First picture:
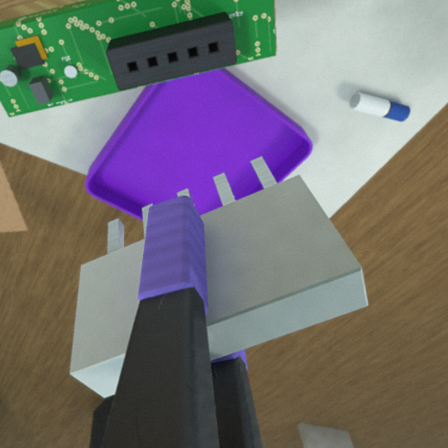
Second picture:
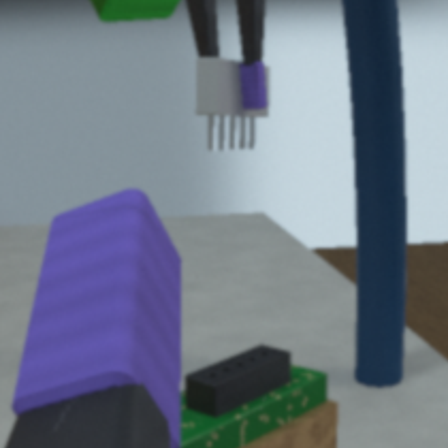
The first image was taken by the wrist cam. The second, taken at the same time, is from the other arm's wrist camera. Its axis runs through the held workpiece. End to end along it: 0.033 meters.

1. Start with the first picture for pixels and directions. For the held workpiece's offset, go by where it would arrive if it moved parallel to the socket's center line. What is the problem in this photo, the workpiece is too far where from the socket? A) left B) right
A
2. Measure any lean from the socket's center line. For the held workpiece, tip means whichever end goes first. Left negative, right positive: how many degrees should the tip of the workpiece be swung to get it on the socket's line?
4°
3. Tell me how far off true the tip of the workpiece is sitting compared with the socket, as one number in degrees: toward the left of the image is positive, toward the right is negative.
4°
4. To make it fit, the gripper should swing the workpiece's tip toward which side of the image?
Right
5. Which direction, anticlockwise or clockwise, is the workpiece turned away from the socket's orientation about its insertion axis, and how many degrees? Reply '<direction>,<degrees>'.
anticlockwise,11
